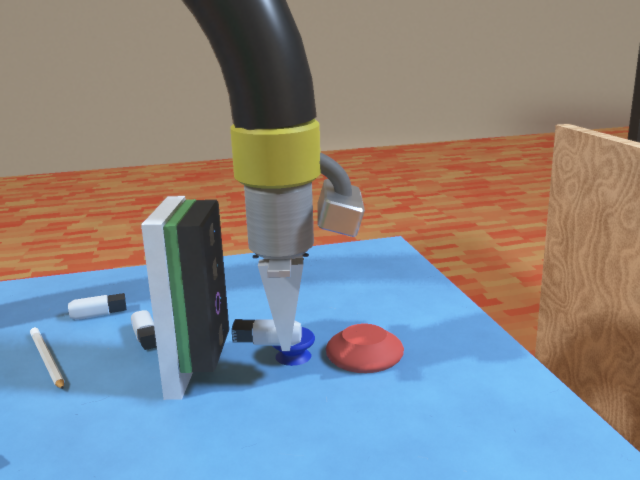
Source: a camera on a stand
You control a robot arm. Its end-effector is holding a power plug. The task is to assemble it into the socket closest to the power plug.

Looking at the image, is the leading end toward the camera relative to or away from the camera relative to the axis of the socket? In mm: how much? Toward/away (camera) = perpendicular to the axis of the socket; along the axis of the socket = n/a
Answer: Hard to tell from this view: somewhere between 7.0 mm toward and 12.0 mm away. A closer look or another angle would help.
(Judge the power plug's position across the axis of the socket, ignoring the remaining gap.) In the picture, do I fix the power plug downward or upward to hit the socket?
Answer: Fix it downward in the picture.
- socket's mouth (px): (220, 335)
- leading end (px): (233, 331)
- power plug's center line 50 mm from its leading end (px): (291, 332)
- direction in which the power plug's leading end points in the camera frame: [-1.00, 0.00, 0.09]
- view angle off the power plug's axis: 77°
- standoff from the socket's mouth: 11.3 mm
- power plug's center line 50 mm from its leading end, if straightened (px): (292, 331)
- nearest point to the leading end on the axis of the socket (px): (233, 335)
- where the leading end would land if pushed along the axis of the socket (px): (220, 332)
